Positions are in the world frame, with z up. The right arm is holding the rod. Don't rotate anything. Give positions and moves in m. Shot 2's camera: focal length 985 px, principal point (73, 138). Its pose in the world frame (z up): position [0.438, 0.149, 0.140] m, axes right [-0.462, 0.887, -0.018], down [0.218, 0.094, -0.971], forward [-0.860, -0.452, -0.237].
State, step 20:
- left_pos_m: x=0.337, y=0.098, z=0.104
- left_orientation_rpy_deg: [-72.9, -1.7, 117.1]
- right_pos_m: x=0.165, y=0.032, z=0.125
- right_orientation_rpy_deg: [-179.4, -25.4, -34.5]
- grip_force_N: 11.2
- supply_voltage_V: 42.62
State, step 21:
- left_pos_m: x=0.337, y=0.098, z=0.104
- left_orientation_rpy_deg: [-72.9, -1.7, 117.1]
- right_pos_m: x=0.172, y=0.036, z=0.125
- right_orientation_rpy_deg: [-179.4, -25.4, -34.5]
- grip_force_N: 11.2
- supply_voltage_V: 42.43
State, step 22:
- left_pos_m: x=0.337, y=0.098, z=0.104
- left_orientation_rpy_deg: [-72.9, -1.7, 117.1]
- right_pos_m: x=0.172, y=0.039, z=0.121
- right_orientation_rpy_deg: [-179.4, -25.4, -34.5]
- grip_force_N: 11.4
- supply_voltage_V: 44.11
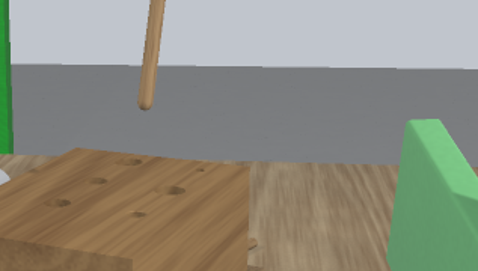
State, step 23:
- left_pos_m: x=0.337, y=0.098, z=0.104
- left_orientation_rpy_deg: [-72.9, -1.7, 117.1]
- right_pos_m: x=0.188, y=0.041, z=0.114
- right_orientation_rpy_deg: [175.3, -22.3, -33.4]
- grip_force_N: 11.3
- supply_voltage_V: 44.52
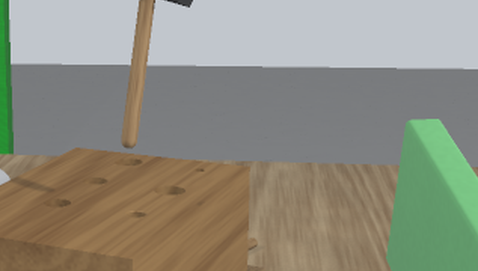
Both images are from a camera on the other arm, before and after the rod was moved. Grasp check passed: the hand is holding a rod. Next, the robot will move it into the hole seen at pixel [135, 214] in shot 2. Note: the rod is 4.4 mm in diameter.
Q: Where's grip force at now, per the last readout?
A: 11.3 N
